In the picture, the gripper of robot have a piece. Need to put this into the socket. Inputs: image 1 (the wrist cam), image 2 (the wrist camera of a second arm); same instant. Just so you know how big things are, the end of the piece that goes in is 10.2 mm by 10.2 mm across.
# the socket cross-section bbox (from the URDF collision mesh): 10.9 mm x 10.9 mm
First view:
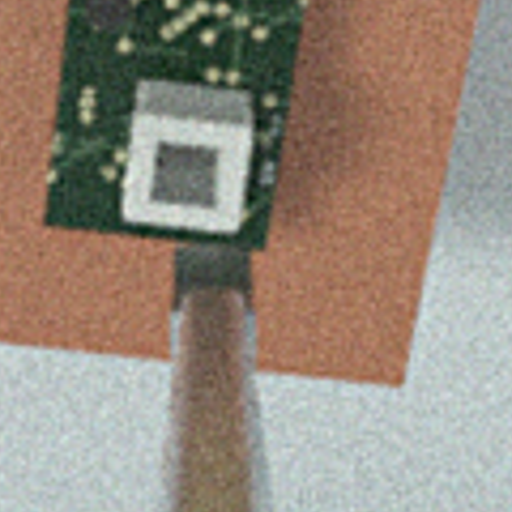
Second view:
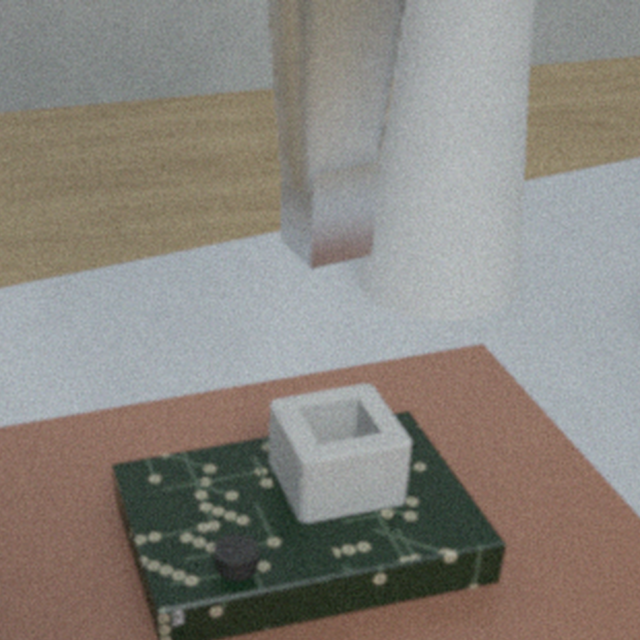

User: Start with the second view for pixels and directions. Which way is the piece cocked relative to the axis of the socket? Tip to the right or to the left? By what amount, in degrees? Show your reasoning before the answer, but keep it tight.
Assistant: Tip at [325, 249]
30 mm back along its center line: [334, 45]
If it were straight, that would be at [334, 45]
The difference has a component of 0.0 px to the left
At about 7.52 px/mm, that's 0.0 / 7.52 = 0.0 mm
Its tail end leans asin(0.0 / 30) = 0° that way
Answer: 0°
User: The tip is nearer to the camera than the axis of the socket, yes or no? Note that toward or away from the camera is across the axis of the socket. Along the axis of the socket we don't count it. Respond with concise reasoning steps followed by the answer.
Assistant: The second view: tip at [325, 249], socket at [338, 420]
The first view: tip at [212, 278], socket at [187, 175]
Let g be the gap along the axis, d the offset away from the second view's camera, and s the offset to the right in the second view
s ≈ -3.5 mm
In the second view it looks 25.8 mm out along the axis: 0.82 g + 0.58 d + 0.01 s = 25.8
In the first view it looks 3.9 mm across the axis (right is positive): 0.89 d - 0.45 s = 3.9
Solving: g = 29.7 mm, d = 2.6 mm
Answer: No
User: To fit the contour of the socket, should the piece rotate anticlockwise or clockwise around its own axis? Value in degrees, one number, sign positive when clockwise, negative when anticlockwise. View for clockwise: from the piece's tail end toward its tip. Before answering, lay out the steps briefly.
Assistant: Across its tip, its midline runs from [296, 255] to [354, 242]
Matched to the socket, that would run from [294, 254] to [355, 244]
So it's rolled about 8° anticlockwise
Answer: 8
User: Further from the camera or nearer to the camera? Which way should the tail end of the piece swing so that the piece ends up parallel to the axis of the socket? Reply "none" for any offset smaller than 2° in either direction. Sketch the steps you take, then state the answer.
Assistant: If it were straight, the piece would be seen about 63° from end-on
It's seen about 63° from end-on
Its tail end leans 63 - 63 = 0°
Answer: none
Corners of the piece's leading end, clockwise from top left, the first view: [176, 246], [248, 245], [248, 309], [177, 310]
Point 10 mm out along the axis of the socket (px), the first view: [185, 209]
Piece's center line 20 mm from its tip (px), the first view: [213, 379]
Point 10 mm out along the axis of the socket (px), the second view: [342, 369]
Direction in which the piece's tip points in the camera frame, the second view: [0.06, 0.78, 0.62]
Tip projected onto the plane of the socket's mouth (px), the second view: [318, 410]
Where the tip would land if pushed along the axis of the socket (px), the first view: [211, 164]
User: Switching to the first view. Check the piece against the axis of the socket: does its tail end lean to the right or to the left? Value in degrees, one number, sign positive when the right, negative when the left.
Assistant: 0
